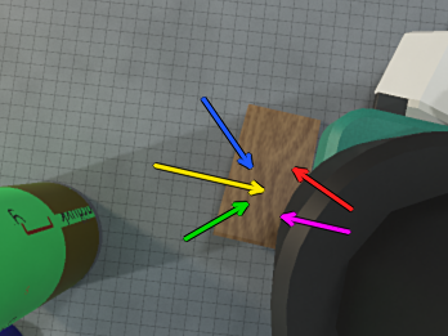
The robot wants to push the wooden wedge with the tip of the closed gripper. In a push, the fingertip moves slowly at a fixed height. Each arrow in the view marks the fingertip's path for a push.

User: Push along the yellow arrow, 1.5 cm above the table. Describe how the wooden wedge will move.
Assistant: It slides along with almost no turn.
